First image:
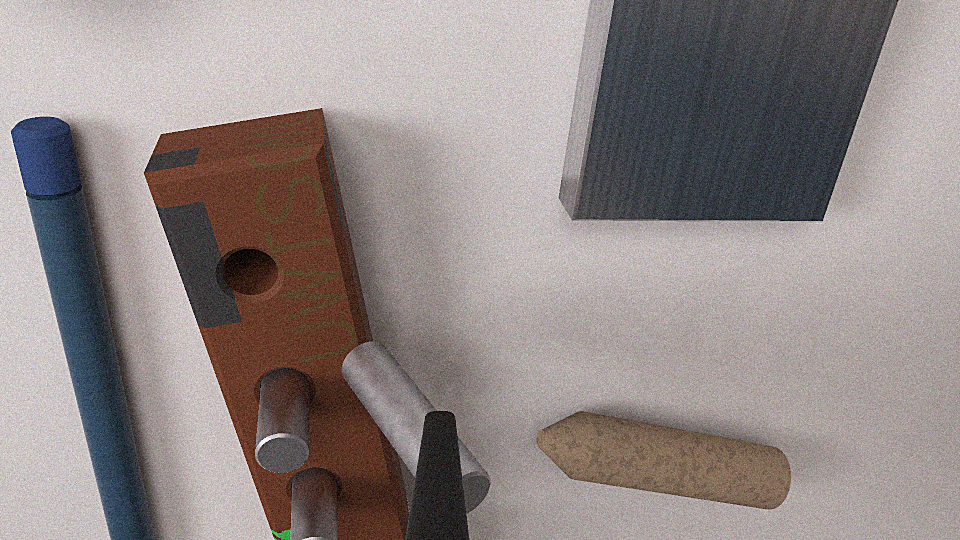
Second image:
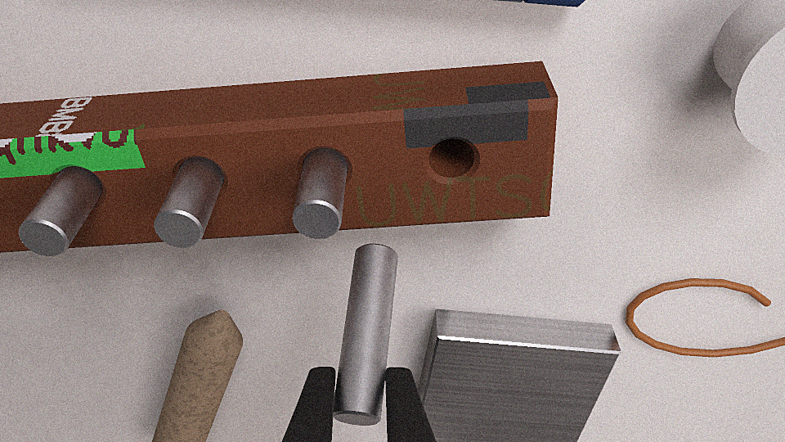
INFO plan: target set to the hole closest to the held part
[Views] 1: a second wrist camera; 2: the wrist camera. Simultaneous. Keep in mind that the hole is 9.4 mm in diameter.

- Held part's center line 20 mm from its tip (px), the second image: (365,343)
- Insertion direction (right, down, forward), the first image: [-0.17, -0.50, 0.85]

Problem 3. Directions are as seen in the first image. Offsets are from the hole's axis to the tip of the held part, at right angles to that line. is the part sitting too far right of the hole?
yes

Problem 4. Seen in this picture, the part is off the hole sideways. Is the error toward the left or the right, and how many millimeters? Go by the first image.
Toward the right, 20 mm
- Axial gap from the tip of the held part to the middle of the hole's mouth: 8 mm
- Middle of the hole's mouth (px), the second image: (451,161)
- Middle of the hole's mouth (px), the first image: (250,275)
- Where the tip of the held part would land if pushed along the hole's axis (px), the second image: (377,229)

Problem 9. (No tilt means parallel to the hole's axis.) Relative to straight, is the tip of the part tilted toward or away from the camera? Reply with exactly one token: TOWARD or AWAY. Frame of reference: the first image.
TOWARD

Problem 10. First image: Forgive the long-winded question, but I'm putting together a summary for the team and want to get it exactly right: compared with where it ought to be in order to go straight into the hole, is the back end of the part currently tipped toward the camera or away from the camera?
Away

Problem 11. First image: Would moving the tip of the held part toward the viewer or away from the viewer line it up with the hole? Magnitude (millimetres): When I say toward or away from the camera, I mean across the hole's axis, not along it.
Toward, 13 mm

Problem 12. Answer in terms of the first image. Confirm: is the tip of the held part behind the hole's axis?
Yes
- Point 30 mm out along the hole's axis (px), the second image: (464,256)
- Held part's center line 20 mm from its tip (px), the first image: (418,433)
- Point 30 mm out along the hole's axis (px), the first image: (236,383)

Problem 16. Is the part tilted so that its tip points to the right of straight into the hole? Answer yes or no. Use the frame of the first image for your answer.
no
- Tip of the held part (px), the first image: (363,361)
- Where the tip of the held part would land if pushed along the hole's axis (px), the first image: (361,335)
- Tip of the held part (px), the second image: (376,252)
